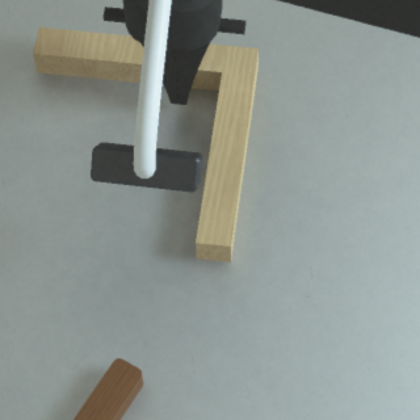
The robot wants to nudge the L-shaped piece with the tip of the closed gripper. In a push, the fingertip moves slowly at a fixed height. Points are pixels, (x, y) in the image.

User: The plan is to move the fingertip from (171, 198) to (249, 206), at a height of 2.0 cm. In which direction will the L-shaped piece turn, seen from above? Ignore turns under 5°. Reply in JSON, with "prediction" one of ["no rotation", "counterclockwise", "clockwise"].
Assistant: {"prediction": "counterclockwise"}
